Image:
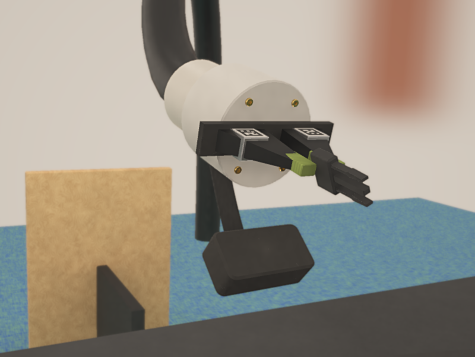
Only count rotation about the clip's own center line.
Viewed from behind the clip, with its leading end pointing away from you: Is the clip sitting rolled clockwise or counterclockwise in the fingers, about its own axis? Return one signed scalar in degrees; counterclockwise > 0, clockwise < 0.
-27
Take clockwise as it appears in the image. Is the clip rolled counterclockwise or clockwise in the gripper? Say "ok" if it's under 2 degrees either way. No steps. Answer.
Counterclockwise
